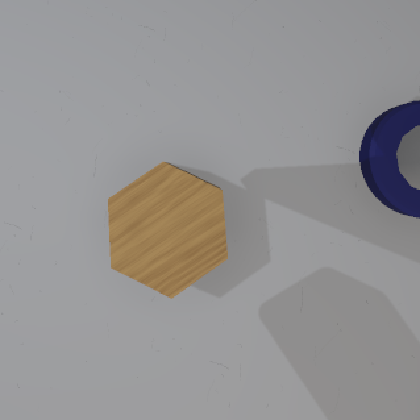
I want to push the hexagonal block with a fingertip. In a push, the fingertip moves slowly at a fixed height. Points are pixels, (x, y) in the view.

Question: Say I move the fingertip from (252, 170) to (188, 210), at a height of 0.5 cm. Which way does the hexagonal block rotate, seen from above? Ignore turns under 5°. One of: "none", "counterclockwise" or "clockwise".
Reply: none
